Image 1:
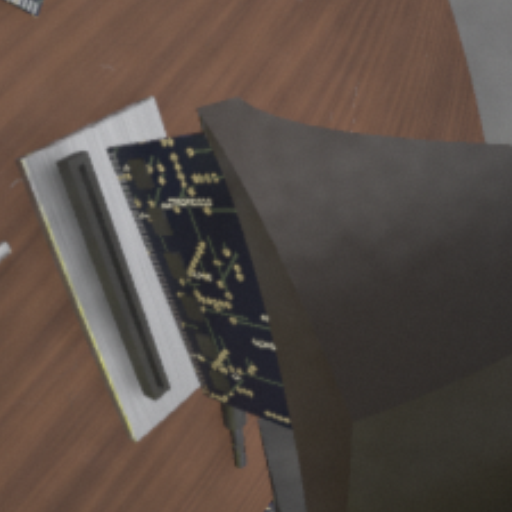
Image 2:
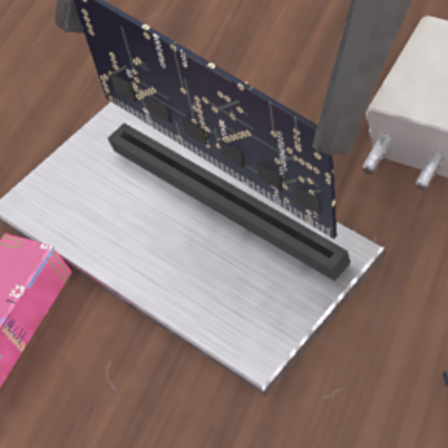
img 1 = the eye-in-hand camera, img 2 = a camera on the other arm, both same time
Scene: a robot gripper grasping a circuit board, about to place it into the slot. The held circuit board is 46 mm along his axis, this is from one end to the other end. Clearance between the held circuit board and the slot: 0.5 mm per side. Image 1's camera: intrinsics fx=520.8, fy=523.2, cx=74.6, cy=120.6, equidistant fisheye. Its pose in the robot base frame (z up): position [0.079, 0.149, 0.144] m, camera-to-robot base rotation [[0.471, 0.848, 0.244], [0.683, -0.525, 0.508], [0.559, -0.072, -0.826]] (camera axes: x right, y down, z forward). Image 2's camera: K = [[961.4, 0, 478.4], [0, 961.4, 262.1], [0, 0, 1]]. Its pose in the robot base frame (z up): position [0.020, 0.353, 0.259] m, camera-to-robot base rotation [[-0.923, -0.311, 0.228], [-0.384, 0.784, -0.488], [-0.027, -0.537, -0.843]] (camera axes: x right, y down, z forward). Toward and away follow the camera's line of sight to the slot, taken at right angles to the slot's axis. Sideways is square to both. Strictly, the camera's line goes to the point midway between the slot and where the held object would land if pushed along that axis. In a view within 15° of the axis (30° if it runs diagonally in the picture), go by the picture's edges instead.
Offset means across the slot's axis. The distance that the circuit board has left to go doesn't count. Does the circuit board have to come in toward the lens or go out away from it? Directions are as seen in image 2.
out

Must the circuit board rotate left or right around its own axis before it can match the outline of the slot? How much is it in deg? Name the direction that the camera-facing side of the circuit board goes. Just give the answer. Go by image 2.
0 deg
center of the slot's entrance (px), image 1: (125, 290)
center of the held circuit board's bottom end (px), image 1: (162, 284)
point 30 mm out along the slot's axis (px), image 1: (191, 307)
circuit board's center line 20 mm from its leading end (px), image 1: (206, 293)
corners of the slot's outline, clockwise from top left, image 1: (79, 170), (85, 167), (163, 384), (158, 389)
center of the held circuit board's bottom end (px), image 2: (217, 165)
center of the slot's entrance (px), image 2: (222, 191)
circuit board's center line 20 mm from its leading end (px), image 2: (208, 120)
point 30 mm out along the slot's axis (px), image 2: (196, 131)
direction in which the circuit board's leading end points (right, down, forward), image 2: [-0.09, 0.55, 0.83]
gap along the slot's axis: 19 mm
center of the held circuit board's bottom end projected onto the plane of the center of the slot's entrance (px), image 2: (232, 201)
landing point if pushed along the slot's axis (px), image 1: (123, 274)
